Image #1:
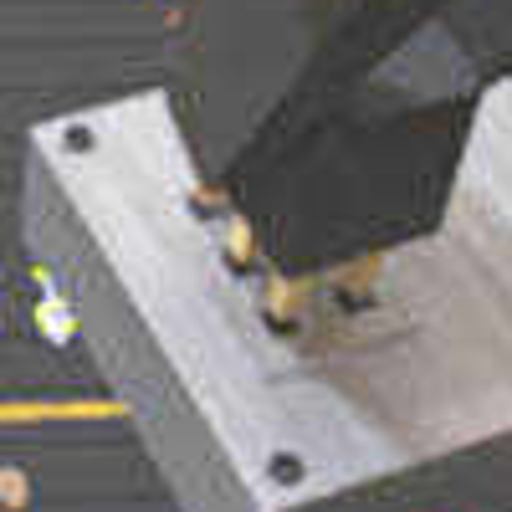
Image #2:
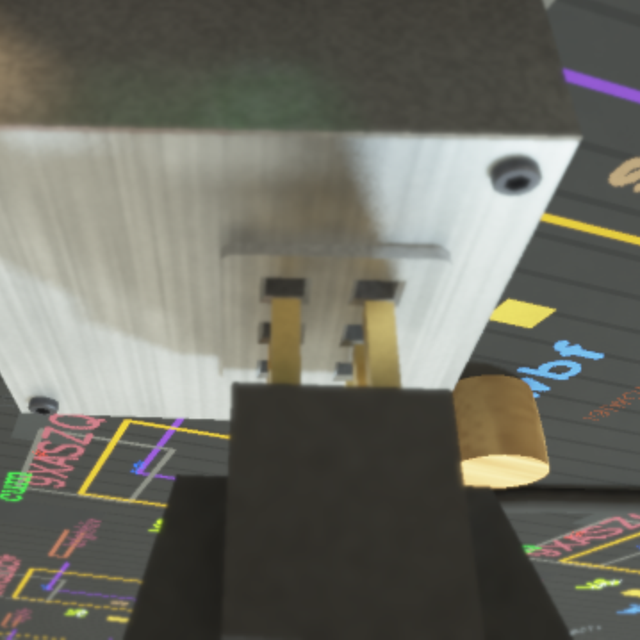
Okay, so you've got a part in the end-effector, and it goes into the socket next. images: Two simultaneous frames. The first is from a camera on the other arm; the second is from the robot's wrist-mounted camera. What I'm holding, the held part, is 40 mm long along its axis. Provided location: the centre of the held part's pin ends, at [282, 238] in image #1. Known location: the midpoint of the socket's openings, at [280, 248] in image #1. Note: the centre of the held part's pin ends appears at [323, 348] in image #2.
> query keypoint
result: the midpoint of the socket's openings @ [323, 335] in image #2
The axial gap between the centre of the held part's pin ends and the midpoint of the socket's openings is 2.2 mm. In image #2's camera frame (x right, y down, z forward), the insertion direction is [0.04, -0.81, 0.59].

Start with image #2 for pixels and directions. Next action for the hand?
It's lined up and straight, so push it straight in.
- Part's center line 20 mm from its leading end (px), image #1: [306, 134]
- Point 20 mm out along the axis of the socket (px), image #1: [303, 146]
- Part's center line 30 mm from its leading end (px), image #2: [331, 574]
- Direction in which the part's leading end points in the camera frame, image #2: [0.05, -0.81, 0.59]
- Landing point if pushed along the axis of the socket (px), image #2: [323, 335]
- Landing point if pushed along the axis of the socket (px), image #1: [280, 249]
